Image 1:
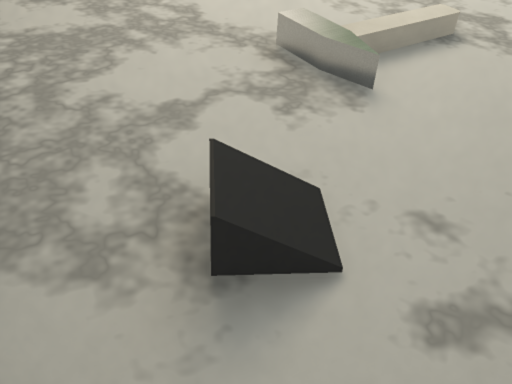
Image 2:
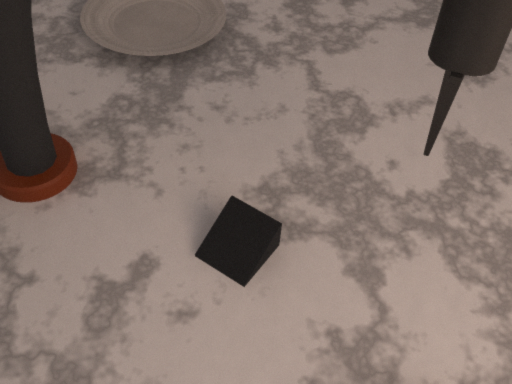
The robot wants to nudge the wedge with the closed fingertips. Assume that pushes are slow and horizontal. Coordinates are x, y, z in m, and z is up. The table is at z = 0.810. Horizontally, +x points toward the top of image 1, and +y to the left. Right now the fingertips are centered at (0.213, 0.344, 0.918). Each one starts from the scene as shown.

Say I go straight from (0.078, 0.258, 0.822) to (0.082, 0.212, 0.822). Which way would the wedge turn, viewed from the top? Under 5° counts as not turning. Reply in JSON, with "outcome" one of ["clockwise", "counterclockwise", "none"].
{"outcome": "counterclockwise"}

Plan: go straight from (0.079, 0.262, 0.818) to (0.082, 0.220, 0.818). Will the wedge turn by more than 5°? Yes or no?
Yes

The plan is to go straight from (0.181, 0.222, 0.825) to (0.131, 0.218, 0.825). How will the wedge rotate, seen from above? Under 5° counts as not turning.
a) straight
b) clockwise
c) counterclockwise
a

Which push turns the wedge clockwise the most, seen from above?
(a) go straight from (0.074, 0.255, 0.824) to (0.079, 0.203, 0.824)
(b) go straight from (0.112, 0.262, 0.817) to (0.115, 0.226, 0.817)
(b)

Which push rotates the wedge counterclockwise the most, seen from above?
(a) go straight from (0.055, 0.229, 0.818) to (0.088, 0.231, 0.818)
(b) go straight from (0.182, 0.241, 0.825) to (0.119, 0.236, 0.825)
(b)
